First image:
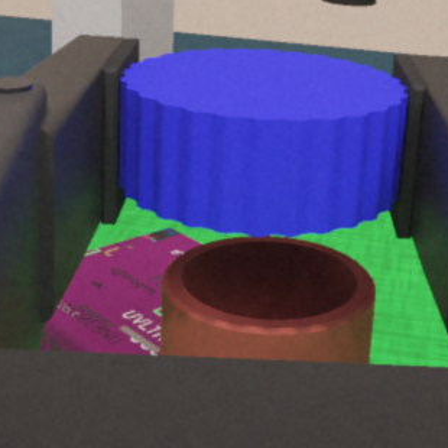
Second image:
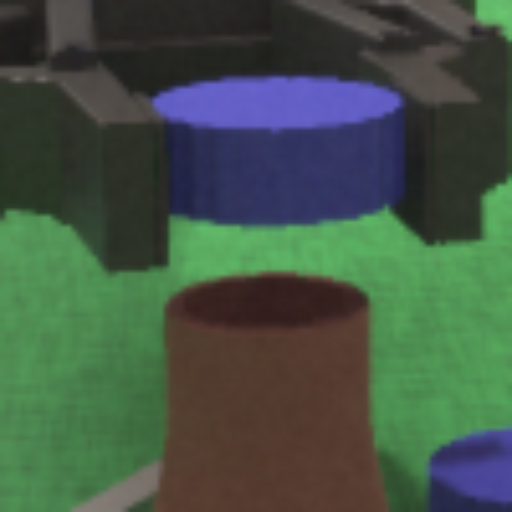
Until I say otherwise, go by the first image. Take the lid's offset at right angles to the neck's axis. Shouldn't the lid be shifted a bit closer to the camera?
No
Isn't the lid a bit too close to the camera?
Yes
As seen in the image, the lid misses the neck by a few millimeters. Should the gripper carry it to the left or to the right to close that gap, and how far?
To the right, 2.1 mm
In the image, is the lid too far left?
Yes
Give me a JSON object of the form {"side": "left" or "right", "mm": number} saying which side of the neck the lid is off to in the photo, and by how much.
{"side": "left", "mm": 2.1}
